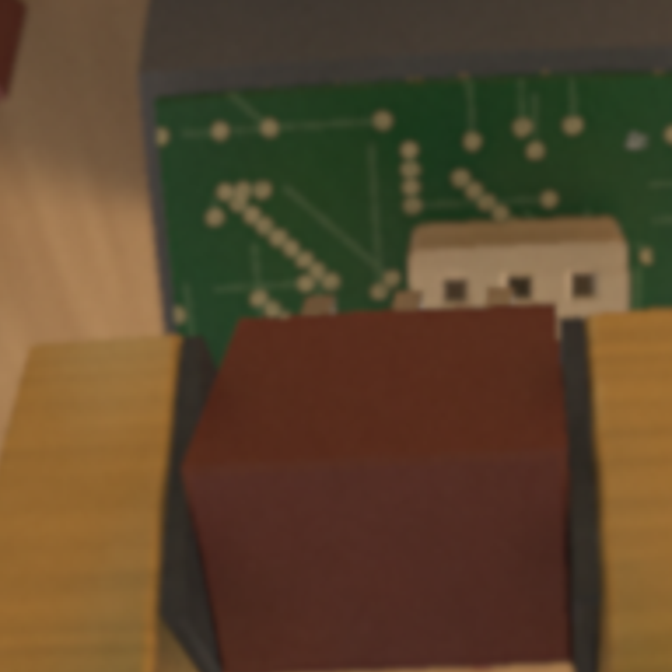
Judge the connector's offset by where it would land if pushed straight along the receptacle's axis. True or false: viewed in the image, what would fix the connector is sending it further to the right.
True
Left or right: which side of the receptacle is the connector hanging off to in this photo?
left
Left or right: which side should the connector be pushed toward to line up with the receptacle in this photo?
right
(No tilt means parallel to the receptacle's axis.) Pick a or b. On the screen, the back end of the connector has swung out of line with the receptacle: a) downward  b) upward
a
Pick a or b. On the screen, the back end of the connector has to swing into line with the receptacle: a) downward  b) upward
b
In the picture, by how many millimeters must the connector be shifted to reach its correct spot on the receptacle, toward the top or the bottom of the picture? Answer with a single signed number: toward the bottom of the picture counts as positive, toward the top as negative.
+8.1 mm
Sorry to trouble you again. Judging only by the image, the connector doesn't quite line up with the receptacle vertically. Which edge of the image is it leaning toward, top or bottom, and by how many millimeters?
Top, 8.1 mm
